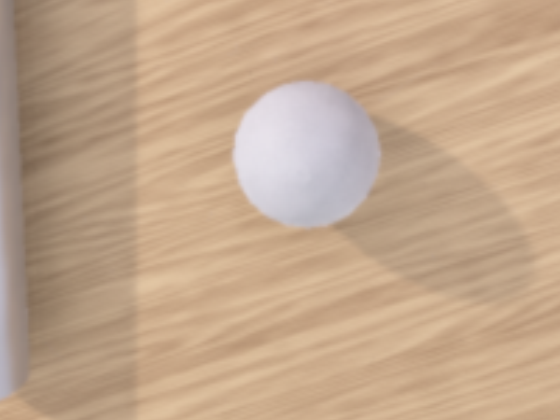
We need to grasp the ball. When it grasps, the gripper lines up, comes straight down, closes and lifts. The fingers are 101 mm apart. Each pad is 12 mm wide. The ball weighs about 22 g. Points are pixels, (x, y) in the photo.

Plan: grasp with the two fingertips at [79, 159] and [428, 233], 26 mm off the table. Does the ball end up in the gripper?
No.
